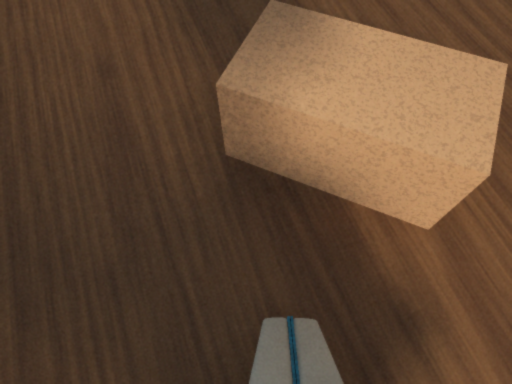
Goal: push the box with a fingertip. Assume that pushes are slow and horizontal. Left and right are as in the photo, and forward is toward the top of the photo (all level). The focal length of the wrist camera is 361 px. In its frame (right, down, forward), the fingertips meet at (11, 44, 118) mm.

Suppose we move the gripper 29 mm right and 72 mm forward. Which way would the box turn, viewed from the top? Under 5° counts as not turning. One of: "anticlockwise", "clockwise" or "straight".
anticlockwise

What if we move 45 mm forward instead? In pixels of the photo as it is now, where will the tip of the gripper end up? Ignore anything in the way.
(284, 203)
